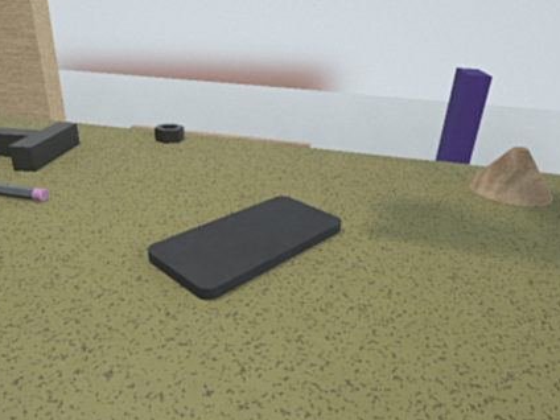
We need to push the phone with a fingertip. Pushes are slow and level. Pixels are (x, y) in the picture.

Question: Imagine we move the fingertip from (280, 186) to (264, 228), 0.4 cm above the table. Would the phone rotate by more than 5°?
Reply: Yes
